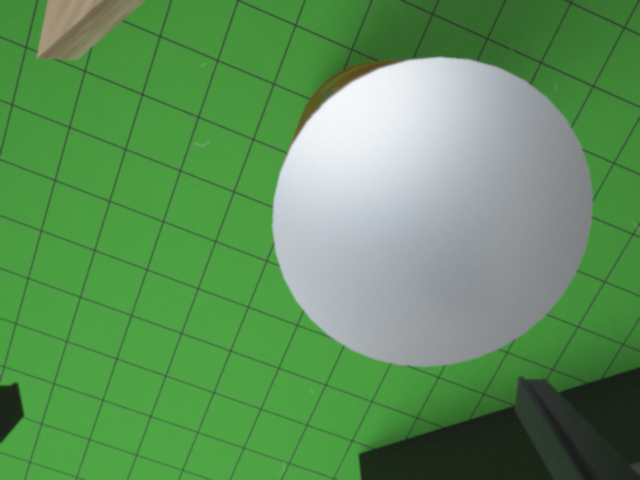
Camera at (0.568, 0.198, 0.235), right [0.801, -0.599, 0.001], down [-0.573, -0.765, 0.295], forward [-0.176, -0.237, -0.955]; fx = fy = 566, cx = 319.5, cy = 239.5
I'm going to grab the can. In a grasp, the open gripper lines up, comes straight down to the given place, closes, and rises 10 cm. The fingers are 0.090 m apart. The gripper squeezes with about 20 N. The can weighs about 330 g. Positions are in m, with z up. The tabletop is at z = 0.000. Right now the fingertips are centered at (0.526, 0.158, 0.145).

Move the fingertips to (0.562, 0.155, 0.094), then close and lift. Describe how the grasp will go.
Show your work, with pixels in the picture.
Open fingertips: (226, 220) and (576, 216)
Their height above the table: 0.094 m
Way in: clear.
The fingers overlap it by 0.028 m from their tips.
Width at the pads: 0.065 m
Once gripped, the pads press on it about 5° from head-on.
Weight: about 330 g
Center of mass: (394, 171), 0.006 m horizontally from the middle of where it's gripped
The pads can hold that.
Answer: It's held firmly, and lifts cleanly.

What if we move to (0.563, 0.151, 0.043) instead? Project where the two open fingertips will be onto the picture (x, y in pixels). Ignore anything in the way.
(259, 189) and (520, 186)
